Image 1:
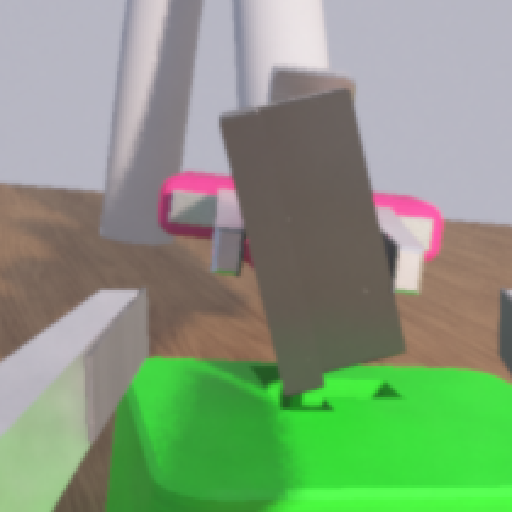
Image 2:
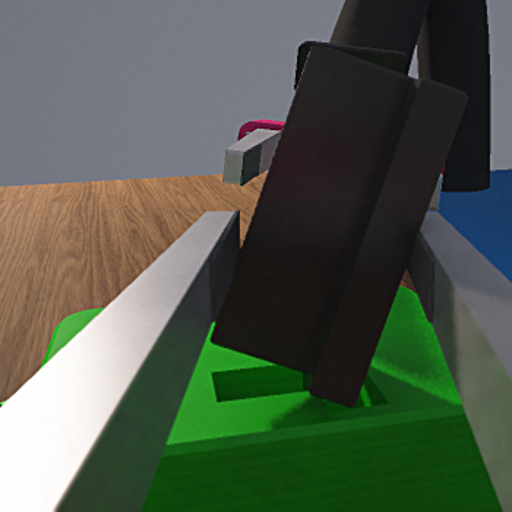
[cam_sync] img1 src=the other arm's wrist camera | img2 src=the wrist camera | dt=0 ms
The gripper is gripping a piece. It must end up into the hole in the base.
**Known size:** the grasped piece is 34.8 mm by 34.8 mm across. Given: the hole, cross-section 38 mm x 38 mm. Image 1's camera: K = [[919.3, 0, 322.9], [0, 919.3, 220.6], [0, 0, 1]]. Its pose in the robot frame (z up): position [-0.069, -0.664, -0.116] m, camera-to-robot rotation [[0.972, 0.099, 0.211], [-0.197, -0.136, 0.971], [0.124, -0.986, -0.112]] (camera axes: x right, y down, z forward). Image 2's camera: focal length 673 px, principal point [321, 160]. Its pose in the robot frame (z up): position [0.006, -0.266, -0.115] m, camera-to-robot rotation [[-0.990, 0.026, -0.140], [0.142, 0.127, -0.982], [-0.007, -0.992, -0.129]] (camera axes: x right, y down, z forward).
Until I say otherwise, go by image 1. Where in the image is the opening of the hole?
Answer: [331, 387]

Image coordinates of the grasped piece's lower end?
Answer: [342, 362]

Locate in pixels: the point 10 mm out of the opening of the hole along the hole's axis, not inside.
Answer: [335, 352]

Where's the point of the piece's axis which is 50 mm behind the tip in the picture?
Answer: [302, 188]

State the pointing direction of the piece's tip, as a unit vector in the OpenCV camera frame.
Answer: [0.22, 0.96, 0.18]

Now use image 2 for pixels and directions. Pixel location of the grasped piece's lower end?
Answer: [279, 356]

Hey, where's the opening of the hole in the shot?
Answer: [290, 377]

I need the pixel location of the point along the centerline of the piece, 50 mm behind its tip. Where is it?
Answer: [348, 163]

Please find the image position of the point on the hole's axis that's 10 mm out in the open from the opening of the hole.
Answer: [290, 339]

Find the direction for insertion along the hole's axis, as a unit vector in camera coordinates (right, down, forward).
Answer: [0.01, 0.99, 0.13]

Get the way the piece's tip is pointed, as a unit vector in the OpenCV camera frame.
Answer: [-0.33, 0.94, 0.07]

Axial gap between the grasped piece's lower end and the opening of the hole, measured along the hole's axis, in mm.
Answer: 7 mm

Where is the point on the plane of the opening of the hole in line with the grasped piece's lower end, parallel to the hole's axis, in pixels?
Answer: [279, 382]

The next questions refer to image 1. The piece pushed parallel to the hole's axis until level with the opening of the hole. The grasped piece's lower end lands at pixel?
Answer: [339, 385]

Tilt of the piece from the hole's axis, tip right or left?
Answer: Right

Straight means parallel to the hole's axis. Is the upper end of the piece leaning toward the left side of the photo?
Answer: Yes

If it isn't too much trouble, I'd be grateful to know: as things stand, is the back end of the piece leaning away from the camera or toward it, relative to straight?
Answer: Toward

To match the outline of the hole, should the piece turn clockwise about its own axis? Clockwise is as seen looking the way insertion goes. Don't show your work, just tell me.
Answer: No

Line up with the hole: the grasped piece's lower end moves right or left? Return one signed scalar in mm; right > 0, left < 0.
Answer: -2

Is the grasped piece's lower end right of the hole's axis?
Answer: Yes

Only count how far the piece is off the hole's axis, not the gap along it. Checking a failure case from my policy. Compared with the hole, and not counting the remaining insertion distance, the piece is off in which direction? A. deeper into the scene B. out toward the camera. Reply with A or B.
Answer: A

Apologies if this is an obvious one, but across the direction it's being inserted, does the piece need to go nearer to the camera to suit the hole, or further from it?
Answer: nearer

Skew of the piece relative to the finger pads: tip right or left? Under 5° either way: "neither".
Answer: Right
